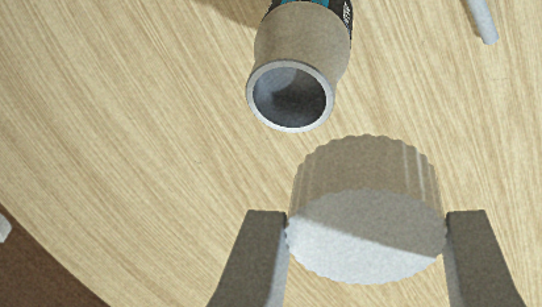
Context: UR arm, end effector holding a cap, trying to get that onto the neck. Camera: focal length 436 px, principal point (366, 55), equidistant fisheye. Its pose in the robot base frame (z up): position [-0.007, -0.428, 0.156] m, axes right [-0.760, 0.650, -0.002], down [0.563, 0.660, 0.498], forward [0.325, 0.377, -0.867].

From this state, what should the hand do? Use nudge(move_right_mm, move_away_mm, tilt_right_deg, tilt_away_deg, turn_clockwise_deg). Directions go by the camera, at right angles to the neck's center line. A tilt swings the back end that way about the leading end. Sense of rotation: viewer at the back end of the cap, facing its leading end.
nudge(-20.8, 4.5, 0, 1, 0)
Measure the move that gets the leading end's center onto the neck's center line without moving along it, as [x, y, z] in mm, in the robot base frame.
[17.0, -12.9, 0.0]
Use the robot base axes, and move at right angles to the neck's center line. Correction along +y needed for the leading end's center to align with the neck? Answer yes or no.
No
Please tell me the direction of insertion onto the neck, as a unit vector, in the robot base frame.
[0.00, 0.00, -1.00]
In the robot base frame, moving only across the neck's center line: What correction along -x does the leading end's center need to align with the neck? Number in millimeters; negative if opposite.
-17
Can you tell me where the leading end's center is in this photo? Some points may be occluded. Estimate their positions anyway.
(366, 189)
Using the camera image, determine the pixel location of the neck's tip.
(289, 98)
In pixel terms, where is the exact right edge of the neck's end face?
(332, 104)
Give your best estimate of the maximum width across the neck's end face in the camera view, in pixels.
87
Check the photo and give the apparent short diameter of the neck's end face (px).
70
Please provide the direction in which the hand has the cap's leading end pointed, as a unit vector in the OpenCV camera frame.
[0.00, -0.48, 0.88]
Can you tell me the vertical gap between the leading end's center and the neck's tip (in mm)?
34
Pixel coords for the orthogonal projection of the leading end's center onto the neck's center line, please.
(266, 191)
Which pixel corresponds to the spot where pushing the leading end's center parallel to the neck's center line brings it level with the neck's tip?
(366, 95)
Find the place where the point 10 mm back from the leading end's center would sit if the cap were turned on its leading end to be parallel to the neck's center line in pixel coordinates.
(365, 227)
